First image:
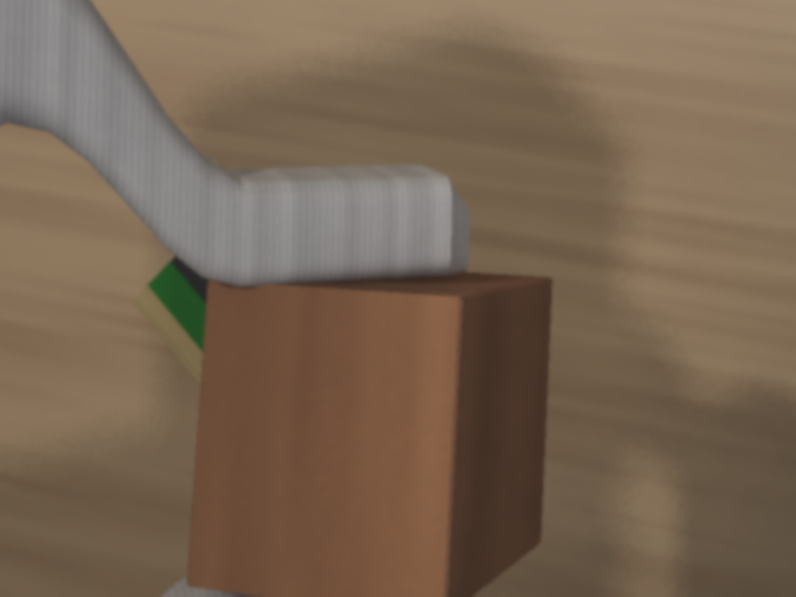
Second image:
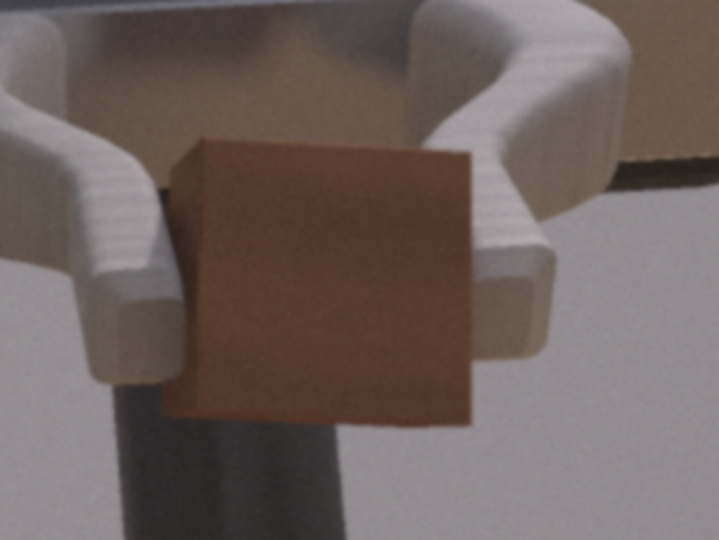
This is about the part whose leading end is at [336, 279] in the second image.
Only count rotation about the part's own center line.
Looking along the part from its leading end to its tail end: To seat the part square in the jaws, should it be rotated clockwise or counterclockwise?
Counterclockwise

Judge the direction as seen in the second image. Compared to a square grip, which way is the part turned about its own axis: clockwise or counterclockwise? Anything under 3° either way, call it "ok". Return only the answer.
Clockwise

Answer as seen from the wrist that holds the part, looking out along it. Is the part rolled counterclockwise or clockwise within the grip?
Counterclockwise

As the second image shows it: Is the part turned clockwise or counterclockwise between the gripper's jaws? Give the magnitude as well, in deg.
6° clockwise
